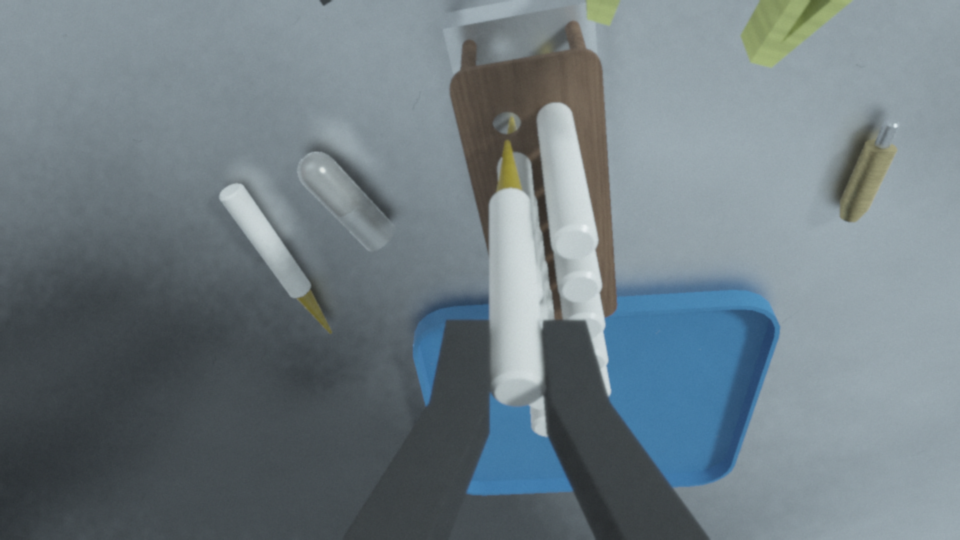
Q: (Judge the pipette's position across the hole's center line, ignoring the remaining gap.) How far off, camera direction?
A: 1.5 mm too far from the camera.
